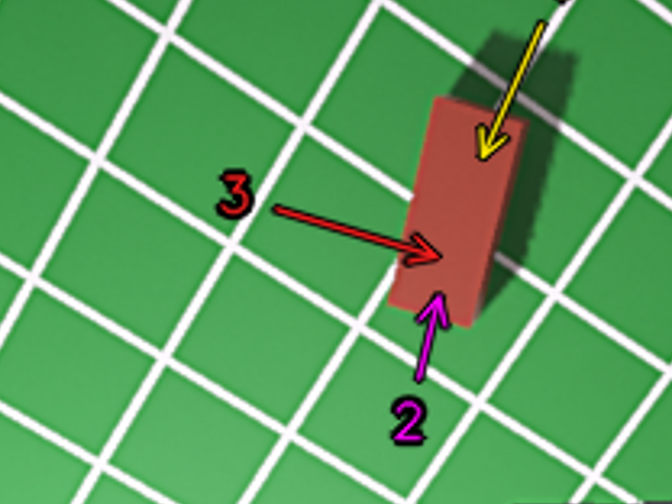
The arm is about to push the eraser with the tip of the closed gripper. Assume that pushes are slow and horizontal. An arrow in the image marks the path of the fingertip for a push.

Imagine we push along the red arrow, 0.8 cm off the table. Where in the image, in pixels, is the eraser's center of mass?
(458, 212)

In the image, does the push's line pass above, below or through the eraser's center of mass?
Below it

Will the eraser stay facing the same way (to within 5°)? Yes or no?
No
